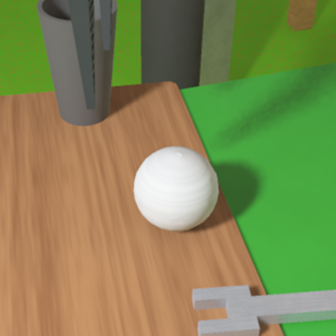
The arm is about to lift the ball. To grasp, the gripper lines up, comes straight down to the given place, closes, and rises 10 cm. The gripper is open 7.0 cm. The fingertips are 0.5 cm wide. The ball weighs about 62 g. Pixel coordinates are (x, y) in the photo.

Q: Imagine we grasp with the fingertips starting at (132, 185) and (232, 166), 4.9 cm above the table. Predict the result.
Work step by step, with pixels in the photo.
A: Way in: clear.
The fingers overlap it by 0.8 cm from their tips.
They meet a corner or a slope.
That's too steep for friction to hold.
Answer: It slips out of the fingers as they lift.
